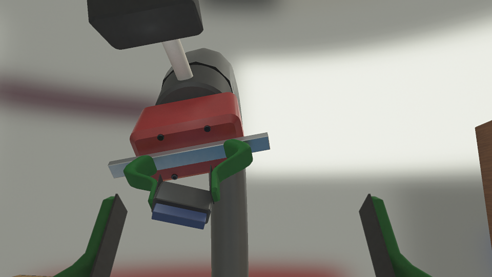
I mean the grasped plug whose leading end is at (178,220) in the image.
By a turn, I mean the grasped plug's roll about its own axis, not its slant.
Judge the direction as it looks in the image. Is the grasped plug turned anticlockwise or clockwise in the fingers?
clockwise
